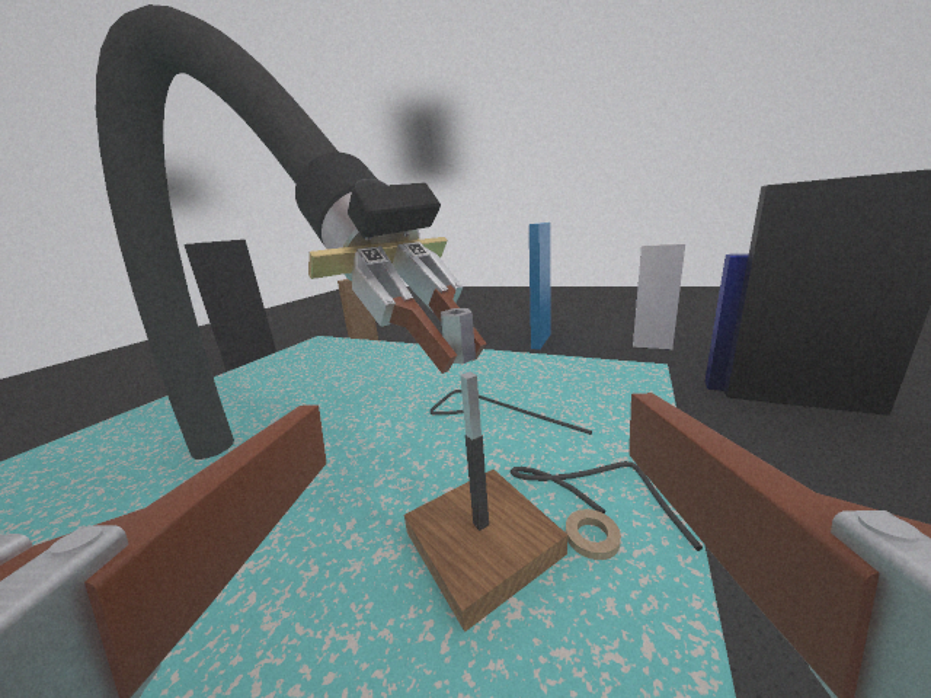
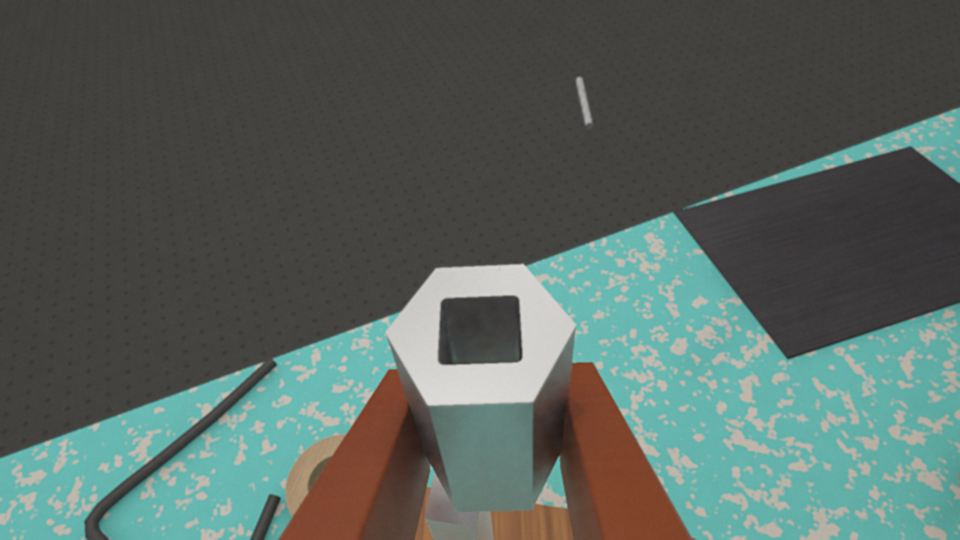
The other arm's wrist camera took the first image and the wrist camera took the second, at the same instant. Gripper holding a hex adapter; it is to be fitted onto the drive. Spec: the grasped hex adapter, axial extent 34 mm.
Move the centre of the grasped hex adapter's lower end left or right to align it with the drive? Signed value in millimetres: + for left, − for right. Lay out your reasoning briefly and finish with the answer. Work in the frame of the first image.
Lower end at x=460, y=358, drive at x=468, y=375
Gap along the axis ≈ 16.2 mm
Pushed straight on, it lands at x=462, y=379
Its miss has a component of 6.7 px left
Scale that way ≈ 1.37 px/mm
Offset = 6.7 / 1.37 = 4.9 mm
Answer: -4.9
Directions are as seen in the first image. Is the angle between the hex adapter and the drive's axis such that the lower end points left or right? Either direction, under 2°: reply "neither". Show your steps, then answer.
Lower end at x=460, y=358
30 mm back along its center line: x=456, y=317
If it were straight, that would be at x=456, y=317
The difference has a component of 0.0 px right
At about 1.47 px/mm, that's 0.0 / 1.47 = 0.0 mm
Its back end leans asin(0.0 / 30) = 0° that way
Answer: neither
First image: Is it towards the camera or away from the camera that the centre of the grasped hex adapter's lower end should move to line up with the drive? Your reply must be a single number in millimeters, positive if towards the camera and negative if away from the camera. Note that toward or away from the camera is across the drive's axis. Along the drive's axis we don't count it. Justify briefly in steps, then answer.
The first image: lower end at x=460, y=358, drive at x=468, y=375
The second image: lower end at x=493, y=449, drive at x=455, y=496
Let g be the gap along the axis, d the offset away from the first image's camera, and s the offset to the right in the first image
s ≈ -4.9 mm
In the first image it looks 12.2 mm out along the axis: 0.91 g + 0.41 d = 12.2
In the second image it looks 7.8 mm across the axis (right is positive): -0.83 d - 0.56 s = 7.8
Solving: g = 16.2 mm, d = -6.1 mm
Answer: -6.1
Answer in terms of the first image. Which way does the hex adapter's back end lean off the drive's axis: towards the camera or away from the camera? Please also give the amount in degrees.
0°
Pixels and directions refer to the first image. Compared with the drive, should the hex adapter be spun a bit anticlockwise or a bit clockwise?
clockwise
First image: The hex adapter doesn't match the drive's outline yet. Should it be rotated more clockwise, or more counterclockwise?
It should be rotated more clockwise.
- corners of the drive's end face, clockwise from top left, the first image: x=459, y=375, x=470, y=371, x=477, y=375, x=466, y=379
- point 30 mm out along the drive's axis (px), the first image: x=465, y=336
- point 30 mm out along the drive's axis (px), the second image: x=435, y=419
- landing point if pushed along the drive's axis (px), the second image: x=497, y=487
